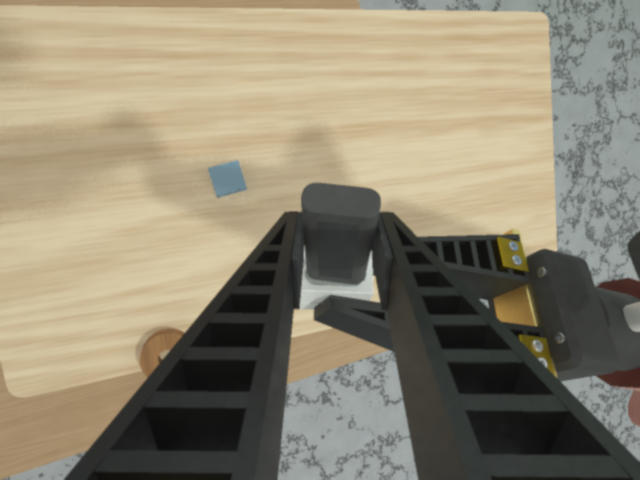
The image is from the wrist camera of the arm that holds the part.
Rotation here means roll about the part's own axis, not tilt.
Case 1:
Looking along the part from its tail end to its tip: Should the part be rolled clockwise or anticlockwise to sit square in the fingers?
Anticlockwise
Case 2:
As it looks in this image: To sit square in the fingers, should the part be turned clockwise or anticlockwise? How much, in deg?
7° anticlockwise
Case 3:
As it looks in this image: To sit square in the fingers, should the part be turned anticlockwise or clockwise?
Anticlockwise
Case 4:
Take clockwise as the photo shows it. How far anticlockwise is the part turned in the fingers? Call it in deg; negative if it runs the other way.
-7
